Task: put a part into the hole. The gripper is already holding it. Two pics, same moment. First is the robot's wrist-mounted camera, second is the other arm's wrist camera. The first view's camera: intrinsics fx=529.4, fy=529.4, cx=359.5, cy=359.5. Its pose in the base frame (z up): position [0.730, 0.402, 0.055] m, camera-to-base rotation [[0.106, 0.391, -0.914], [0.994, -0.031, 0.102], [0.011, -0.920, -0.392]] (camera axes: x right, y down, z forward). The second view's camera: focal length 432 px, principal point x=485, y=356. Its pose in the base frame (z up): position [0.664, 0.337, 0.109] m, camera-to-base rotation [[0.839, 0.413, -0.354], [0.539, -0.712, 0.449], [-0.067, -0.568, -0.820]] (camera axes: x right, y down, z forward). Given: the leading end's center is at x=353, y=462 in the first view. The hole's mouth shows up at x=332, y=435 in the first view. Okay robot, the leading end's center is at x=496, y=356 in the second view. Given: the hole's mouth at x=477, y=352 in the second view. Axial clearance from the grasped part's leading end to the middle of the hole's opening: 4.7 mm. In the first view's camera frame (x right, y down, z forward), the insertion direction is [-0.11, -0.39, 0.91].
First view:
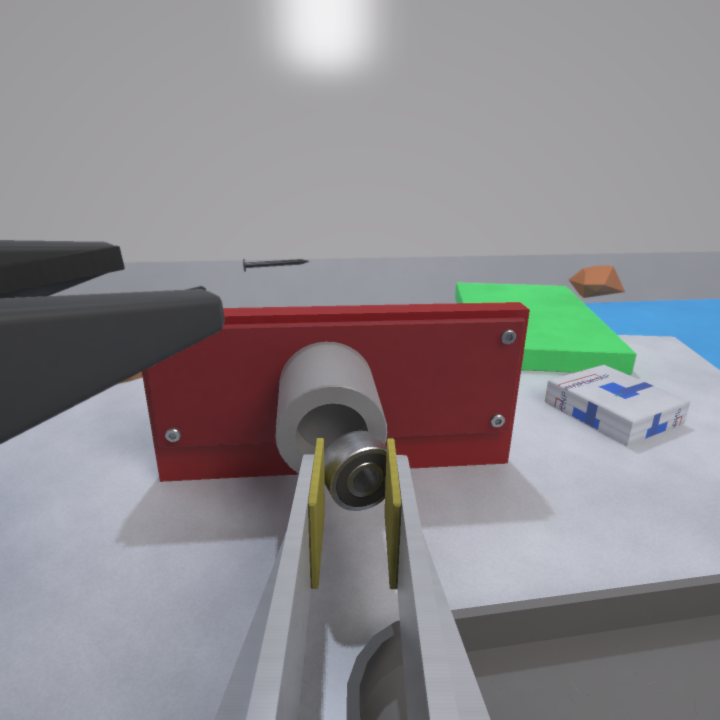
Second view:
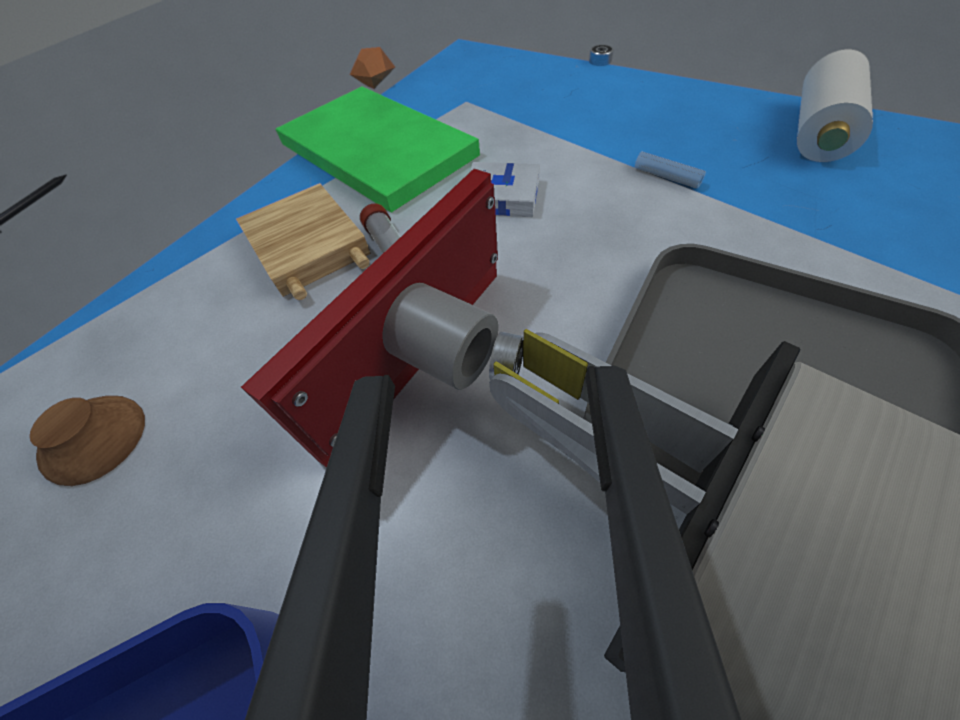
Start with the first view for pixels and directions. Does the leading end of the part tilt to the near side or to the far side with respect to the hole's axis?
near side
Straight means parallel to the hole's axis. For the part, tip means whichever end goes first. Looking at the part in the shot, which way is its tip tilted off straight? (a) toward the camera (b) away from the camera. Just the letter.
a
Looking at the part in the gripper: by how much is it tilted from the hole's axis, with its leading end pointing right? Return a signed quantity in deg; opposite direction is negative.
-16
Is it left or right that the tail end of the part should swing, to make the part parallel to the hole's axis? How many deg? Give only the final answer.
left, 16 degrees
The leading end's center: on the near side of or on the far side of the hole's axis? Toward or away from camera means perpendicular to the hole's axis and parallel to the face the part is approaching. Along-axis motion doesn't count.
far side
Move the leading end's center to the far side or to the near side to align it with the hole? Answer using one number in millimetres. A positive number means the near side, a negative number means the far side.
6.3
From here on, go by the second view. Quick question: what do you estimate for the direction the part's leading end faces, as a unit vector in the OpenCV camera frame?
[-0.95, -0.20, 0.22]
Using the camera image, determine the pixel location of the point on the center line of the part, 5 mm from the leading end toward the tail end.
x=508, y=358
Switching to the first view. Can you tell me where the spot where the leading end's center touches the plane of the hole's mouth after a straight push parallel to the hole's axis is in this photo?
x=351, y=452
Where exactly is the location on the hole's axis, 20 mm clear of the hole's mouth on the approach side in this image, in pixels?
x=336, y=479
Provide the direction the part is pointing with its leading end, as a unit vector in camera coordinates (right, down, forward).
[-0.37, -0.37, 0.85]
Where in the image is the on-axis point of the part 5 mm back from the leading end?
x=360, y=472
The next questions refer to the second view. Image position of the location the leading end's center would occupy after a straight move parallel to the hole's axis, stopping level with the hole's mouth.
x=486, y=351
